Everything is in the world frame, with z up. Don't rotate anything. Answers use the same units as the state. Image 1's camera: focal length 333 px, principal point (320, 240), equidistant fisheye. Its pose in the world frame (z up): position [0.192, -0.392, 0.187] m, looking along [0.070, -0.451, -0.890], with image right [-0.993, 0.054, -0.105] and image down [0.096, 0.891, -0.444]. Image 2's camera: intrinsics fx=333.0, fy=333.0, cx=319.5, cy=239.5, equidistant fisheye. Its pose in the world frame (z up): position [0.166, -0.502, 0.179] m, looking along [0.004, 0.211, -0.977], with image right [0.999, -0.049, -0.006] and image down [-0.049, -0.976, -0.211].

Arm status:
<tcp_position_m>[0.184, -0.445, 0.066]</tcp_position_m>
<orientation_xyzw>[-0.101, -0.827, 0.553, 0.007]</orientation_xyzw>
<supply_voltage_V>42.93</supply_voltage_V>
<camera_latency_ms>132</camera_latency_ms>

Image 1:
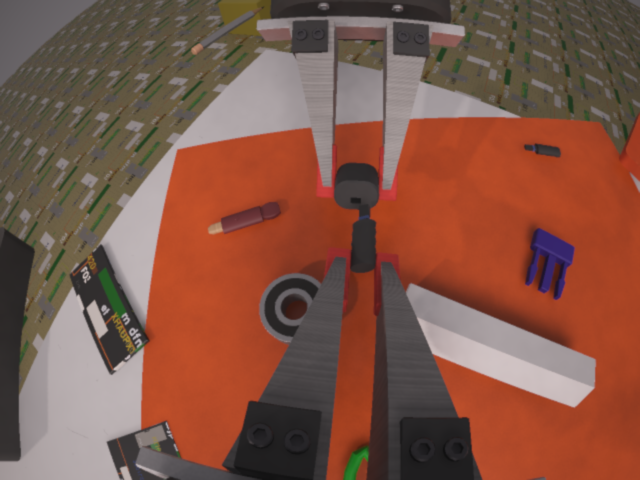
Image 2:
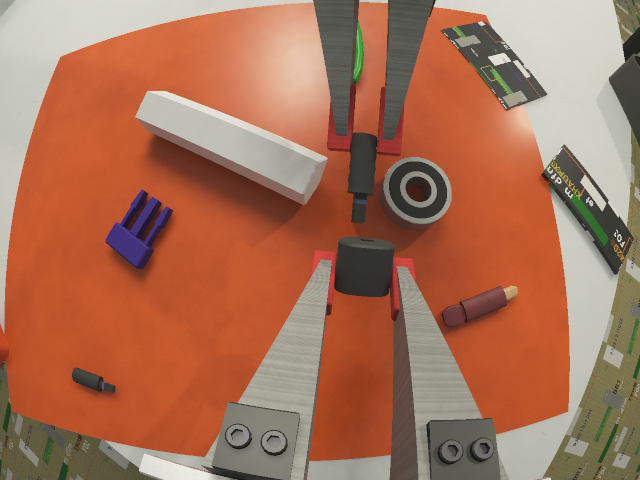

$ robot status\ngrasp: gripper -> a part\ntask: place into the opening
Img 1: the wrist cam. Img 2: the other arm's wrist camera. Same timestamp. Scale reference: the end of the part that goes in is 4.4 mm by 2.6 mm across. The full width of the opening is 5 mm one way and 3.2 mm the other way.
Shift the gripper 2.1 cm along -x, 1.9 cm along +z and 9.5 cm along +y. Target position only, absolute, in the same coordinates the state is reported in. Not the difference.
[0.163, -0.350, 0.085]
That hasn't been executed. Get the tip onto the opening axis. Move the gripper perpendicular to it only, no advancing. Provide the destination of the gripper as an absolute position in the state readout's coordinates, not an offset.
[0.188, -0.445, 0.065]
